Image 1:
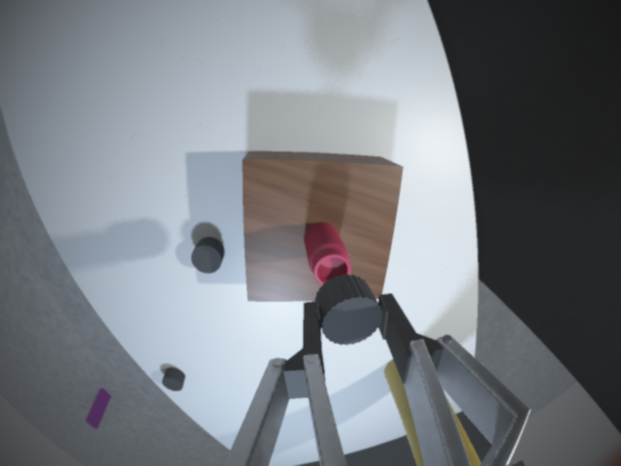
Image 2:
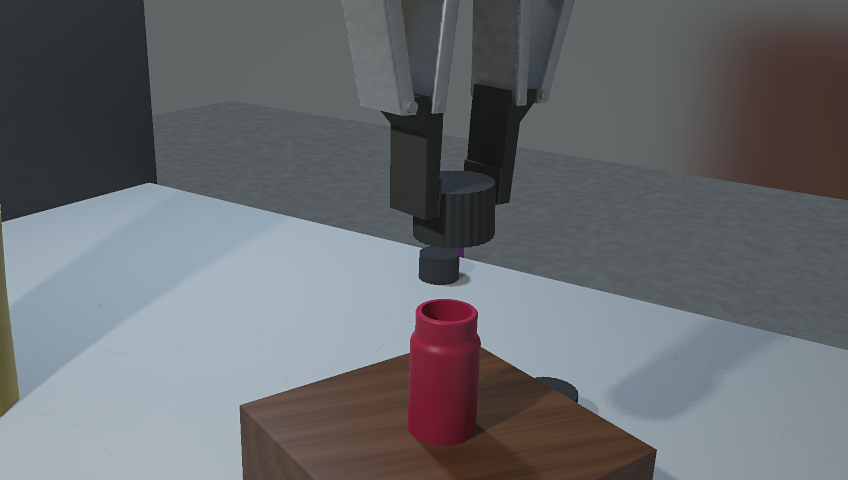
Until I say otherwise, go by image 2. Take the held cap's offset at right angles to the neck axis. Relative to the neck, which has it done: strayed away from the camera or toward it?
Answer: toward
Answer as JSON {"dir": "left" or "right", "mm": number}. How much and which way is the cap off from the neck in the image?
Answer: {"dir": "right", "mm": 1.5}
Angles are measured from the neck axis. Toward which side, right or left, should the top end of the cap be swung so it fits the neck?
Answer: right
